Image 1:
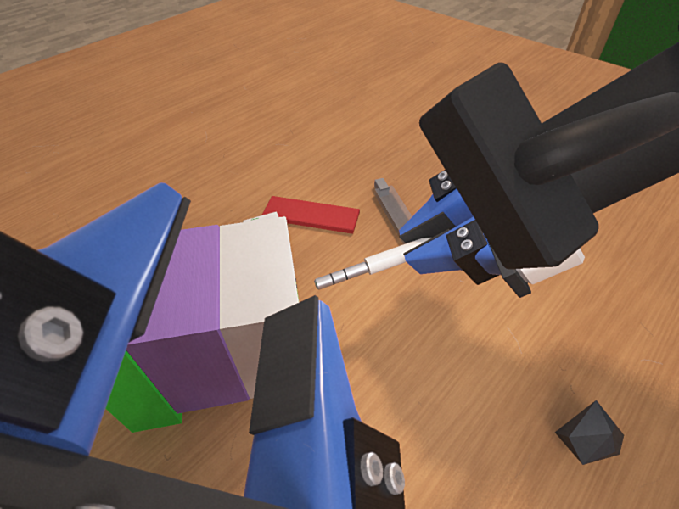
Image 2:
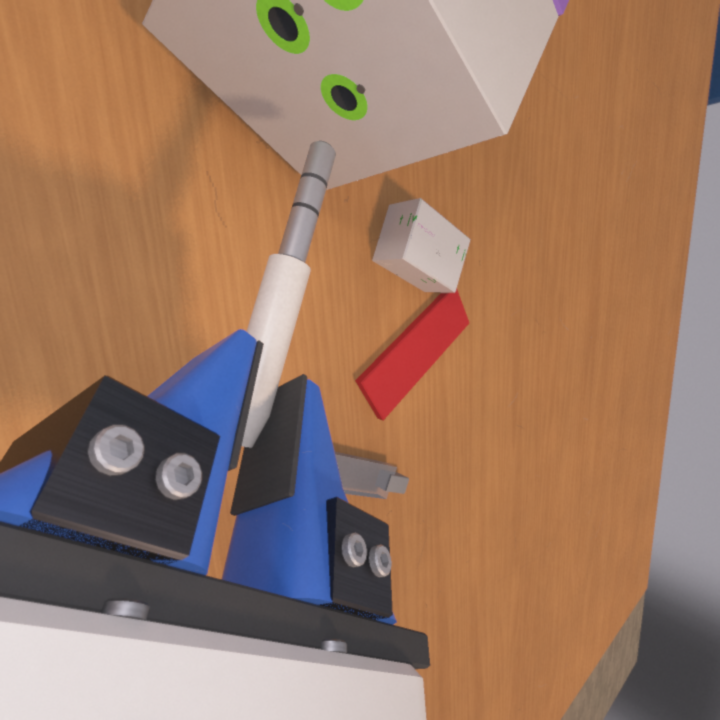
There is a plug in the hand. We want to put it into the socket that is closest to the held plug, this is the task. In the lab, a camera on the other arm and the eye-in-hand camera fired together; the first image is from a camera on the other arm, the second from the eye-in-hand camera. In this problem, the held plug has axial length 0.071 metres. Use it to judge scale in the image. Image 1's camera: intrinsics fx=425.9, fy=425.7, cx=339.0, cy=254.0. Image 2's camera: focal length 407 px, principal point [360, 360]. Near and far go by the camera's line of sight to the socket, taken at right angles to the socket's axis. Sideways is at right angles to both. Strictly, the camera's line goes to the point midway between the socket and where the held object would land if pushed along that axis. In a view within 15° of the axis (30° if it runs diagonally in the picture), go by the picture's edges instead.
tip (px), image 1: [315, 285]
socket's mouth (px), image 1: [296, 287]
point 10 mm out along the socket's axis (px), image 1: [315, 284]
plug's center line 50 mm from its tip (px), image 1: [401, 254]
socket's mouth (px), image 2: [344, 98]
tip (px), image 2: [324, 147]
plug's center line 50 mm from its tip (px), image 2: [265, 349]
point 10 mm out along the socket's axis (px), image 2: [325, 133]
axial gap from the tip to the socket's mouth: 10.1 mm
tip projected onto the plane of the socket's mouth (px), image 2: [341, 113]
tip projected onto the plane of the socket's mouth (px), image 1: [296, 288]
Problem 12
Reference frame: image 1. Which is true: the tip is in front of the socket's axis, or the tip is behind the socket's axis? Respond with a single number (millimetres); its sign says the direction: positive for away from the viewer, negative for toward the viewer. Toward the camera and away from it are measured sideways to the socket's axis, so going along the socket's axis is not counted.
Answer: 4.9
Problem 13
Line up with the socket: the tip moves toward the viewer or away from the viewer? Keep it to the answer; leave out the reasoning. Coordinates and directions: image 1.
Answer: toward
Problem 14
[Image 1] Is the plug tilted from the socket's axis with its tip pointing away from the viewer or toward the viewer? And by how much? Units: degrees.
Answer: toward, 1 deg
